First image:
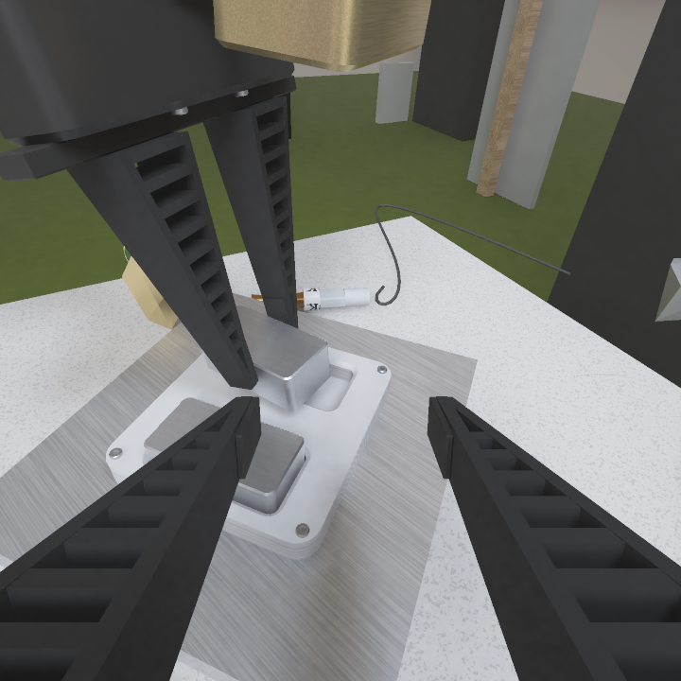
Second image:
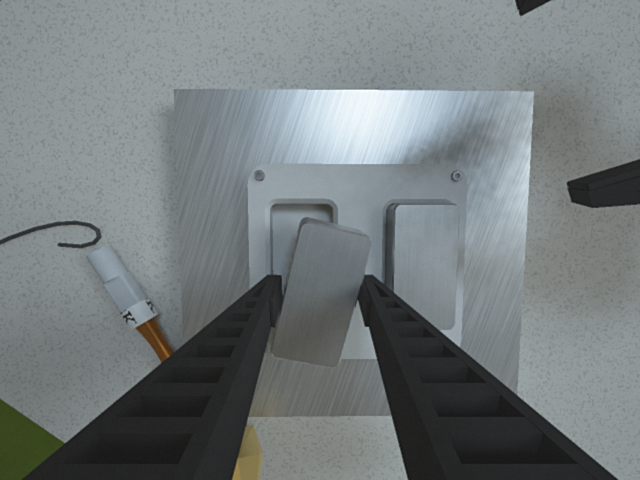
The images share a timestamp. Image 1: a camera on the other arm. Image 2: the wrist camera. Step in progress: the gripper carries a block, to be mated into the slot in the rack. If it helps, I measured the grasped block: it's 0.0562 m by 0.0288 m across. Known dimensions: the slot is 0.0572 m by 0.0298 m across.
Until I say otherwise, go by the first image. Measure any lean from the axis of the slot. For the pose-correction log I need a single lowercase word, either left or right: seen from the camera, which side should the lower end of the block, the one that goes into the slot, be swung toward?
left

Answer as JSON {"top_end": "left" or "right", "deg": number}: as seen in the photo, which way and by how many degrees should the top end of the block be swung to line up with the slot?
{"top_end": "right", "deg": 6}

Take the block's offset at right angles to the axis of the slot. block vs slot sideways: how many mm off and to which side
10.4 mm, left

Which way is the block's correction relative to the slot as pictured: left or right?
Right

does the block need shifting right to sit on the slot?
yes

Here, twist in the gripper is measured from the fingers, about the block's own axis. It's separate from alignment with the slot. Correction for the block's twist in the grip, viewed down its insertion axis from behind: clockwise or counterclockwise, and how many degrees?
Counterclockwise 14°

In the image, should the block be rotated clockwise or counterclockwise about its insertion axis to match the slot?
counterclockwise

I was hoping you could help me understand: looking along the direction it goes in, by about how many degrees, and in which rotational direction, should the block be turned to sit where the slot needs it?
14° counterclockwise

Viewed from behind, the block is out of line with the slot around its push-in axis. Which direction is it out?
Clockwise

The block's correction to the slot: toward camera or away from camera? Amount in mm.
Away from camera, 2.6 mm.

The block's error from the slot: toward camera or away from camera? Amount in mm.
Toward camera, 2.6 mm.

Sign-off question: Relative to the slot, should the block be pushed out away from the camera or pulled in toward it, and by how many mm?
Out away from the camera, 2.6 mm
